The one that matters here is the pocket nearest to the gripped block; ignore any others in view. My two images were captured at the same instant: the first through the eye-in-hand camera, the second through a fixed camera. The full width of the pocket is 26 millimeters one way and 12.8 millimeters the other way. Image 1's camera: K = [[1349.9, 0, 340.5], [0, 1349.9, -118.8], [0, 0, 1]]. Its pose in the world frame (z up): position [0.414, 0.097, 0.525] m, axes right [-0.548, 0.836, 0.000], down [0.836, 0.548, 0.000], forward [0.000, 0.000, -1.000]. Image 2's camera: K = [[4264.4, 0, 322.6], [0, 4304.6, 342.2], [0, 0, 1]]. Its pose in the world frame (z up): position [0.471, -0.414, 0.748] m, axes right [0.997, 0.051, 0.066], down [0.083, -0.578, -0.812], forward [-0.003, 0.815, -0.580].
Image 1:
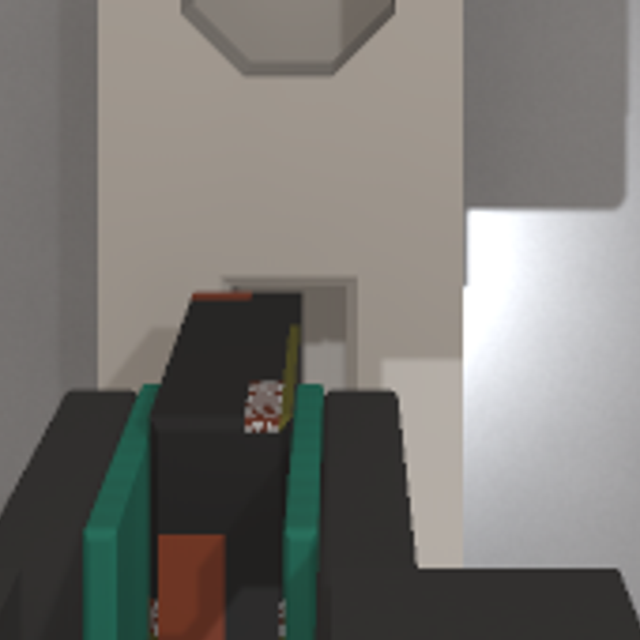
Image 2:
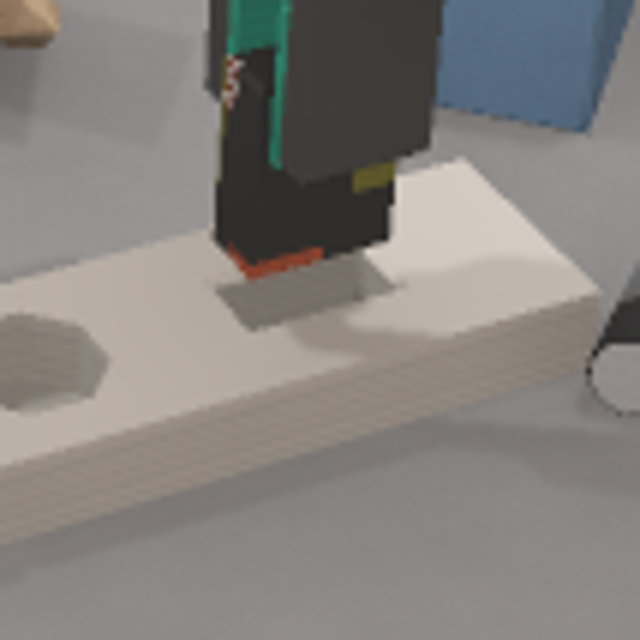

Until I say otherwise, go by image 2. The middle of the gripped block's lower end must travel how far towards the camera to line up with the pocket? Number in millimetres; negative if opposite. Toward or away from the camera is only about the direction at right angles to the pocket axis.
-5.2

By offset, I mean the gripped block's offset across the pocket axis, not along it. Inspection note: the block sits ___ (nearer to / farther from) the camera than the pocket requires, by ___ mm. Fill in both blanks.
Nearer to, 5.2 mm
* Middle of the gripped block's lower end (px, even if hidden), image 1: x=248, y=407
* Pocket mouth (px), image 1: x=288, y=405
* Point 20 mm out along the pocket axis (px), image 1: x=280, y=487
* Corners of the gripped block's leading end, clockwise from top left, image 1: x=202, y=297, x=294, y=297, x=294, y=517, x=202, y=517
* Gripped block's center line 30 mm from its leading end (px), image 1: x=223, y=552
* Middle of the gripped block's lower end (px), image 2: x=301, y=245
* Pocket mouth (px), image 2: x=306, y=283
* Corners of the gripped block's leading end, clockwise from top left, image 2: x=220, y=247, x=349, y=212, x=381, y=244, x=251, y=280
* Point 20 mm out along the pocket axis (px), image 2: x=315, y=173
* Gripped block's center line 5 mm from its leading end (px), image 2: x=303, y=218
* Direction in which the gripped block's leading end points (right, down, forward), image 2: [-0.07, 0.81, 0.58]
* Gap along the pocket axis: 10.3 mm
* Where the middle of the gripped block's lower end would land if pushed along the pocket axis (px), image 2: x=297, y=302
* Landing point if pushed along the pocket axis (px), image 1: x=255, y=371
